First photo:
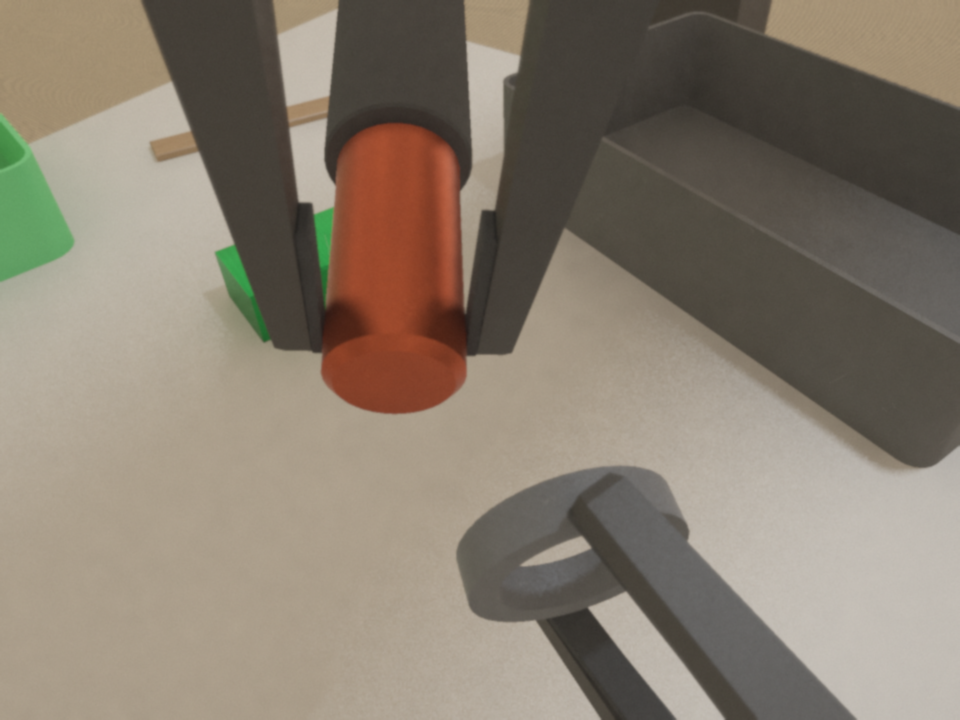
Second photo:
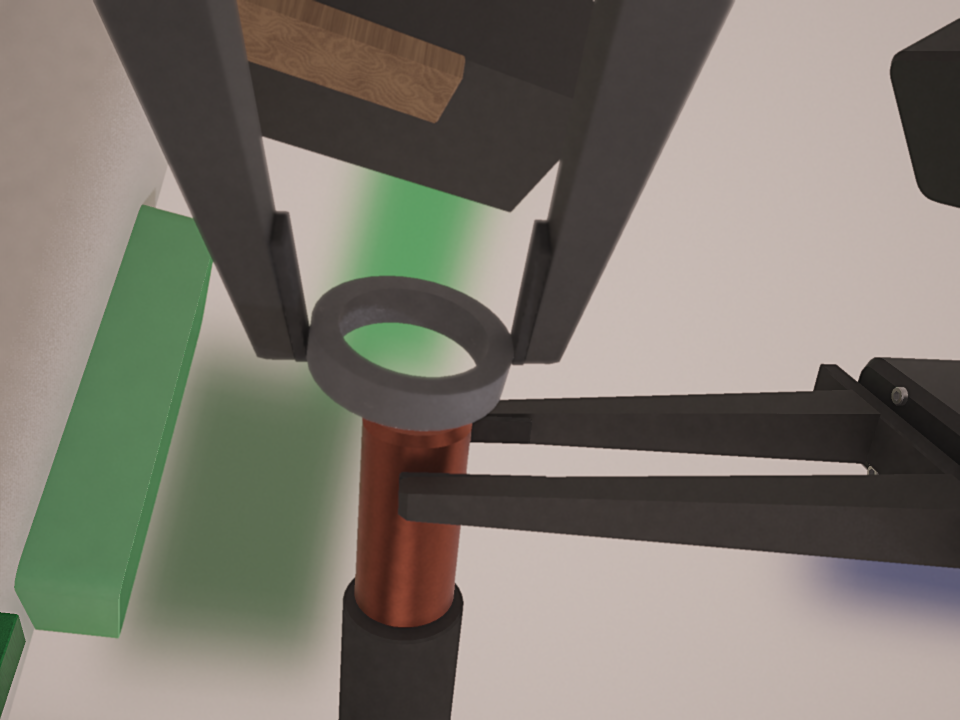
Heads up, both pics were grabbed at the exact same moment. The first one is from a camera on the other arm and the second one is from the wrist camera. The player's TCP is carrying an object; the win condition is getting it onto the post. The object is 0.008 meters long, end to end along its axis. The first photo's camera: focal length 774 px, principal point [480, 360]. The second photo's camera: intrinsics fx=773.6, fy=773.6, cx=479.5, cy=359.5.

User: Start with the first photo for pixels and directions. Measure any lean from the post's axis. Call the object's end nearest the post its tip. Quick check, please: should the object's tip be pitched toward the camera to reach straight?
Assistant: Yes

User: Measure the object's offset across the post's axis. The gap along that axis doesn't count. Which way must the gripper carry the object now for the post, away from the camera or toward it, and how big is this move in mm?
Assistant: Toward the camera, 6.8 mm.

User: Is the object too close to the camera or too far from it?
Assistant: Too far

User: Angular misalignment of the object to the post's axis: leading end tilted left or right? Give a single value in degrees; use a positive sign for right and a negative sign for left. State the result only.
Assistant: -13

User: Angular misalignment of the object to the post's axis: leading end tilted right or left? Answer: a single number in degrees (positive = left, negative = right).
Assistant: 13

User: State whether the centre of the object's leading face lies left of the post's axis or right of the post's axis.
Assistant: Right

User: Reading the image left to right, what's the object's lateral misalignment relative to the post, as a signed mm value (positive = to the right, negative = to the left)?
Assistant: +27.0 mm
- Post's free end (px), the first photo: [394, 384]
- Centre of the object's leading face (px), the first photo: [563, 526]
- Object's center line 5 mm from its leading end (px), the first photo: [573, 554]
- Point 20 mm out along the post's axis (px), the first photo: [392, 494]
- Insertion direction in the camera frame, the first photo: [-0.04, -0.84, 0.54]
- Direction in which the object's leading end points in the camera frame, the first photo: [-0.27, -0.76, 0.59]
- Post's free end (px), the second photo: [417, 412]
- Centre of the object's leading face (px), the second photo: [407, 365]
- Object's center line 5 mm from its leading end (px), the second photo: [412, 342]
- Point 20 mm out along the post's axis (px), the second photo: [424, 331]
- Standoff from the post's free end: 24.1 mm
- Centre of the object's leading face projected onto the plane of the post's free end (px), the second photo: [399, 477]
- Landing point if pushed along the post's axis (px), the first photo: [549, 397]

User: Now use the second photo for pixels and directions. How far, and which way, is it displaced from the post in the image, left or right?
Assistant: 2.8 mm left
